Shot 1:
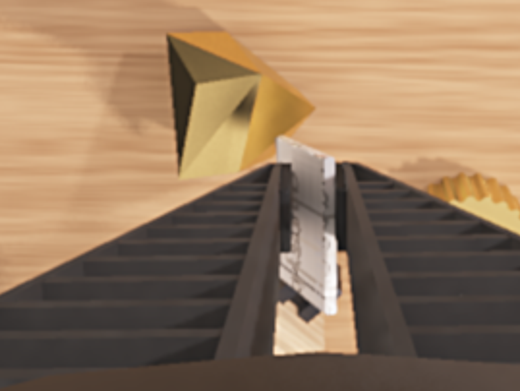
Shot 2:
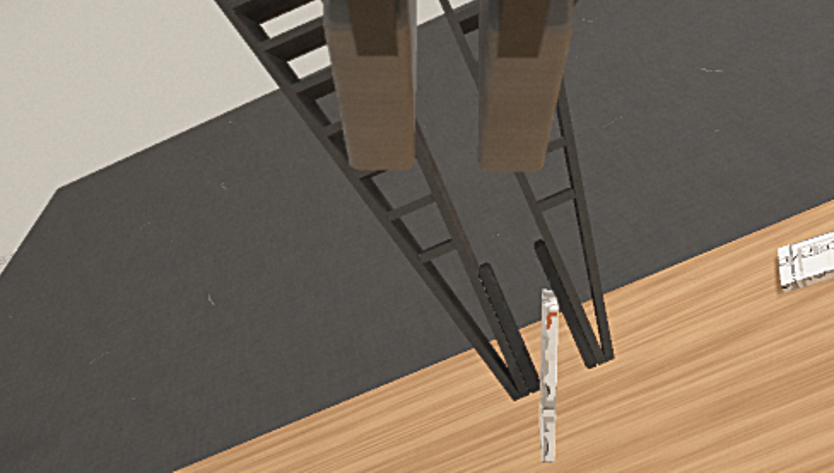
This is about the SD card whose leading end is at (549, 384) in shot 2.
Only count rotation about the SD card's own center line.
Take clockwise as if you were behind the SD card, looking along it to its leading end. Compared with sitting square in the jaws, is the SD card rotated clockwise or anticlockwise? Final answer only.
Anticlockwise
